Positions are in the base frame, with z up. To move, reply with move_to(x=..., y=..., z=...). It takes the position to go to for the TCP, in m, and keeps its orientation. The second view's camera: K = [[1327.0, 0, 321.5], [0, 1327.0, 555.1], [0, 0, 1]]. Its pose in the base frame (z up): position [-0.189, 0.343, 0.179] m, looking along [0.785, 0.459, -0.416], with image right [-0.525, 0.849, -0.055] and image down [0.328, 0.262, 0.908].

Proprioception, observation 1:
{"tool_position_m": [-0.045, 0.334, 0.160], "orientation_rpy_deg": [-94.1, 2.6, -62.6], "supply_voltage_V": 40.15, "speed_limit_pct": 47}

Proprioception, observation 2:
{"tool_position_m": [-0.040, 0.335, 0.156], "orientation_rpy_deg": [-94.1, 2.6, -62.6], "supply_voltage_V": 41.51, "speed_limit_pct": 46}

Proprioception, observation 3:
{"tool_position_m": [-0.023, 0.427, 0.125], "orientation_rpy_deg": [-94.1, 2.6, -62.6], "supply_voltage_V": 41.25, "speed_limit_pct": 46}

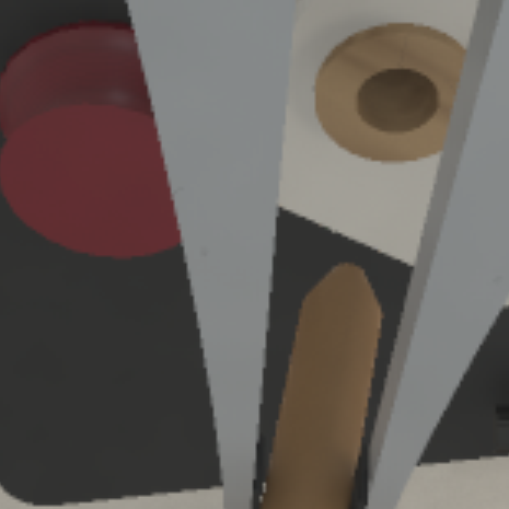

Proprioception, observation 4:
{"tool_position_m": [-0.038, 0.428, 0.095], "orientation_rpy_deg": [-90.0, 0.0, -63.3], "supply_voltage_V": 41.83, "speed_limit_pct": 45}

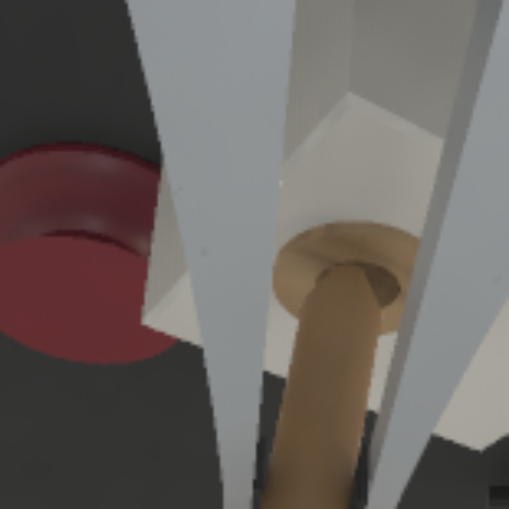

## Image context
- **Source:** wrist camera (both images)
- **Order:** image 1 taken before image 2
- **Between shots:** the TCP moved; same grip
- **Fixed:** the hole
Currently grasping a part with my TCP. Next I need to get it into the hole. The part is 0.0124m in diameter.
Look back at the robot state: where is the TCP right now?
[-0.038, 0.428, 0.095]

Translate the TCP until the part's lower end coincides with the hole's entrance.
move_to(x=-0.035, y=0.431, z=0.095)

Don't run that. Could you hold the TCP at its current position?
move_to(x=-0.038, y=0.428, z=0.095)
